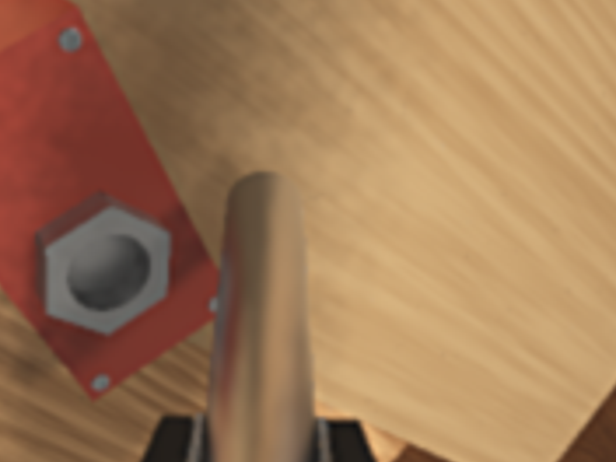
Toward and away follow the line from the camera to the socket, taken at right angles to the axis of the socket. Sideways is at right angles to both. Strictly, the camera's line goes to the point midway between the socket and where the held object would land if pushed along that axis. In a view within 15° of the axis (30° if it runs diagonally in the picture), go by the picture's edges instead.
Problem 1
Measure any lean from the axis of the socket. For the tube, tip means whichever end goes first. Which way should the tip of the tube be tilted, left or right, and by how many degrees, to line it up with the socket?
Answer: Left, 26 degrees
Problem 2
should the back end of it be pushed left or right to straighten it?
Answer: right
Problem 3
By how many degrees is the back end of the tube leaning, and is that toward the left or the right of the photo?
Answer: 26°, toward the left.
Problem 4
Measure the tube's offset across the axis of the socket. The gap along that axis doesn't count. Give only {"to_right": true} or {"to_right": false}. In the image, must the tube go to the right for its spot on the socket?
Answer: {"to_right": false}
